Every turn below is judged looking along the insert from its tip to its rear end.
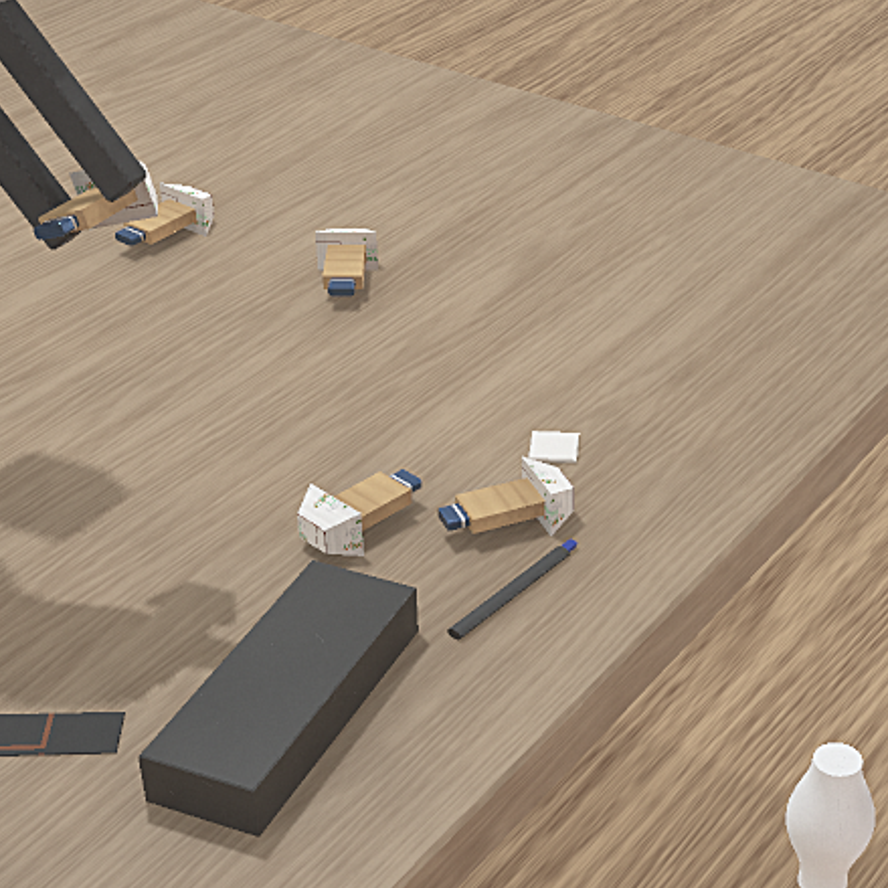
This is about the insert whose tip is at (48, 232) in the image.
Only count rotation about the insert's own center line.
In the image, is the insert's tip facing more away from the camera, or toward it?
Toward
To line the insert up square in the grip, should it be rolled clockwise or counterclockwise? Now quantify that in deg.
Counterclockwise, 22°
